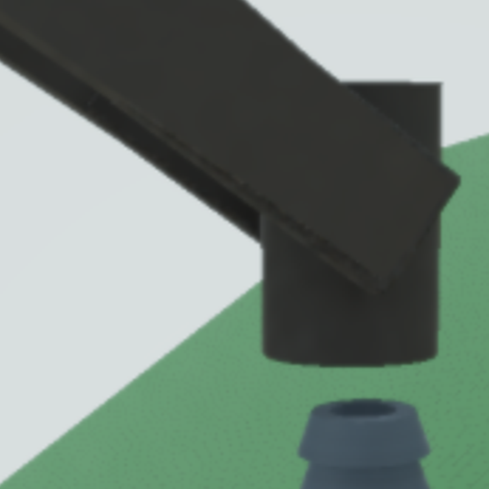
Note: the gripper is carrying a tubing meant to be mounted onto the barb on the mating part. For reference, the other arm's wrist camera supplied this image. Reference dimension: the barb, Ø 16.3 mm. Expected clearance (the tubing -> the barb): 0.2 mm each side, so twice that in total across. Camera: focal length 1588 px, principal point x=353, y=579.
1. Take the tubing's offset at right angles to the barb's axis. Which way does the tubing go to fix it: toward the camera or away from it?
Toward the camera, 11.2 mm.
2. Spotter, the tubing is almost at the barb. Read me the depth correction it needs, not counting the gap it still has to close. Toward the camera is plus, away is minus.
+11.2 mm
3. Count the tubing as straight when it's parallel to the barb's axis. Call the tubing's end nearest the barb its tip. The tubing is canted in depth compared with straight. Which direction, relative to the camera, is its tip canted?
Toward the camera
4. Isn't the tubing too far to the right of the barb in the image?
No
